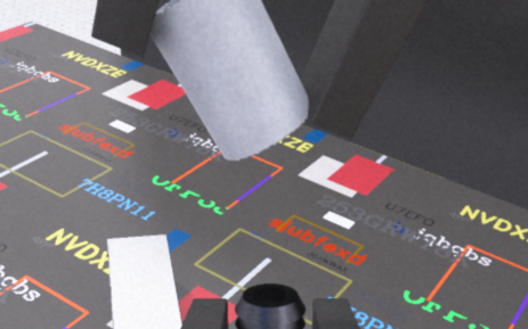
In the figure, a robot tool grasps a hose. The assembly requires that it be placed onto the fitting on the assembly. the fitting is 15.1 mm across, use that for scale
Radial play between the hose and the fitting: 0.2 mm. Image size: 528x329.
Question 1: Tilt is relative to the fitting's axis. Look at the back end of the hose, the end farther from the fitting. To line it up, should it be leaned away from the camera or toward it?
Away
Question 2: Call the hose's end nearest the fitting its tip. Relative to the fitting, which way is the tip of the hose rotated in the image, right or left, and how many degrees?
Right, 29 degrees
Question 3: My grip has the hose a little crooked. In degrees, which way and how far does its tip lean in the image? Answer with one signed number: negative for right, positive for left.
-29°
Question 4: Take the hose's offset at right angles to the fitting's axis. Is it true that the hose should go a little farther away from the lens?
Yes
